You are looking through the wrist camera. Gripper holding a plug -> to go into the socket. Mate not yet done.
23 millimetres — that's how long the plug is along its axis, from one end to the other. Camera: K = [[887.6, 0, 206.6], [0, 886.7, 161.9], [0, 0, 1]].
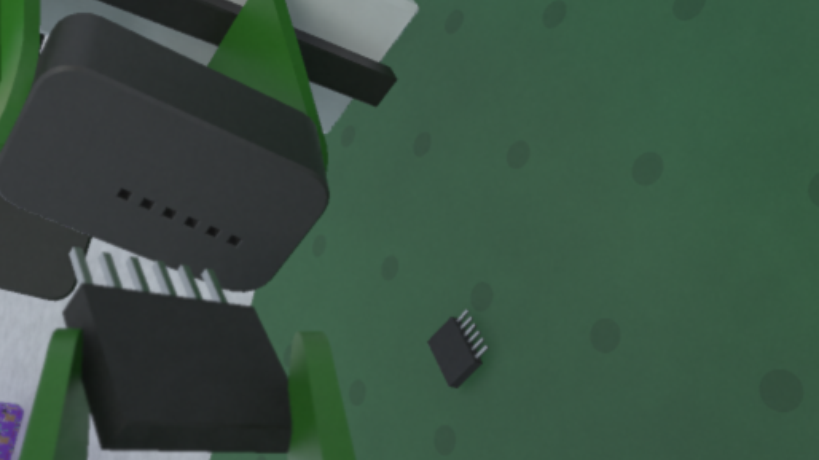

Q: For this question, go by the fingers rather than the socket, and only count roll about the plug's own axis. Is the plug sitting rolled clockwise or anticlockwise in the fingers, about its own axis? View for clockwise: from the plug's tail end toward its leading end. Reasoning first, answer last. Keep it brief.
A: Across its leading end, its midline runs from [71, 250] to [210, 272]
Square in the fingers, that would run from [62, 282] to [222, 242]
So it's rolled about 31° clockwise
Answer: clockwise
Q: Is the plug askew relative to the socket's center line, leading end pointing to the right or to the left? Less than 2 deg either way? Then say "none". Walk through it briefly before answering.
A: Leading end at [144, 262]
20 mm back along its center line: [203, 412]
If it were straight, that would be at [133, 403]
The difference has a component of 70.6 px to the right
At about 10.57 px/mm, that's 70.6 / 10.57 = 6.7 mm
Its tail end leans asin(6.7 / 20) = 20° that way, so its leading end points to the left
Answer: left
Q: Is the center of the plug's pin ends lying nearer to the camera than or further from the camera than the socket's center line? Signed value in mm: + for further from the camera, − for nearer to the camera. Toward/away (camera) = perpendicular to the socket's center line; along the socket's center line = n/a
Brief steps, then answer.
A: Leading end at [144, 262], socket at [180, 219]
Gap along the axis ≈ 23.6 mm
Pushed straight in, it lands at [154, 145]
Its miss has a component of 71.9 px nearer to the camera
Scale that way ≈ 5.88 px/mm
Offset = 71.9 / 5.88 = 12.2 mm
Answer: -12.2
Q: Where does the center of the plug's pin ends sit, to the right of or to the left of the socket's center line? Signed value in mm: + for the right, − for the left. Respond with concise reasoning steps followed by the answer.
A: Leading end at [144, 262], socket at [180, 219]
Gap along the axis ≈ 23.6 mm
Pushed straight in, it lands at [154, 145]
Its miss has a component of 30.2 px to the left
Scale that way ≈ 7.28 px/mm
Offset = 30.2 / 7.28 = 4.1 mm
Answer: -4.1
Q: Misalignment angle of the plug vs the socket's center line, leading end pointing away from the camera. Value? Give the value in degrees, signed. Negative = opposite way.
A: -7
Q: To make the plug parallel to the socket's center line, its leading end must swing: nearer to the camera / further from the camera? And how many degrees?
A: 7 deg further
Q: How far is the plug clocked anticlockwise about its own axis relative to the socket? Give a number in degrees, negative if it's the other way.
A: -2
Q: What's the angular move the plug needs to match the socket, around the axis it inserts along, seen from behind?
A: 2 degrees counterclockwise
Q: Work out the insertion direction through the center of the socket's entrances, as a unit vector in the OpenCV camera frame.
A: [0.00, -0.57, 0.82]
